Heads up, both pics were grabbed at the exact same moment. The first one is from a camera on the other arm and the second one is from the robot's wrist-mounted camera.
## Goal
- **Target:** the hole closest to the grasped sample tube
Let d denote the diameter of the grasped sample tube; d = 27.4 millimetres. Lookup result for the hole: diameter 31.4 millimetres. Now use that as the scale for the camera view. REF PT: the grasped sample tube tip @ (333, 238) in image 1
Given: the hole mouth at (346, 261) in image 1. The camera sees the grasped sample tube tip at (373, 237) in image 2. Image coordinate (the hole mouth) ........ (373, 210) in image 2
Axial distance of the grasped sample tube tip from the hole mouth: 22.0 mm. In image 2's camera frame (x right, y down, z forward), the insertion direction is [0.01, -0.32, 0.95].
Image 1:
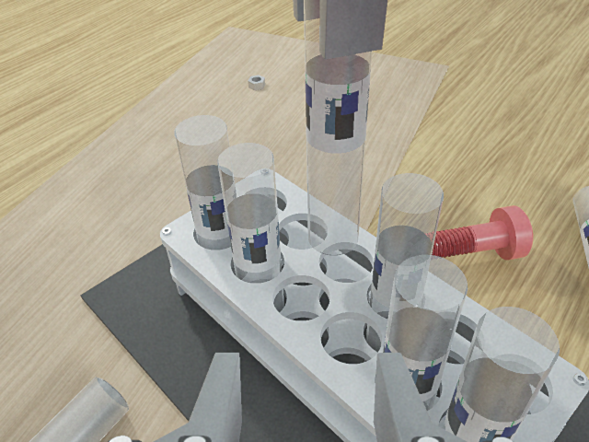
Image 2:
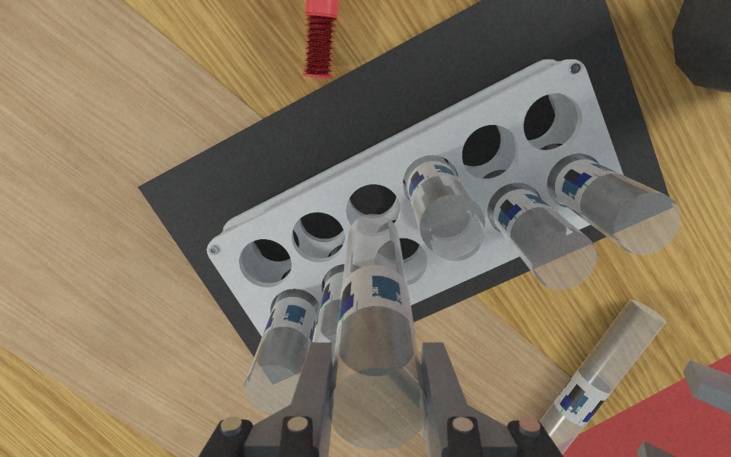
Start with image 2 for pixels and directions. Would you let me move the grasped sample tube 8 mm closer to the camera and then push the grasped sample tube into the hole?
Yes. It's already straight, so go ahead.
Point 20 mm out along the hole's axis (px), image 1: (347, 237)
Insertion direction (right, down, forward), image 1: [0.03, 0.72, 0.70]
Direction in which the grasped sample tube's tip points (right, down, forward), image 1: [0.03, 0.72, 0.70]
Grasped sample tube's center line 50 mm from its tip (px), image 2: (374, 277)
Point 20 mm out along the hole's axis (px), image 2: (373, 221)
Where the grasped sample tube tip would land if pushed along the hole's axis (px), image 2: (372, 224)
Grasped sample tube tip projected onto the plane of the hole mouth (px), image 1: (332, 264)
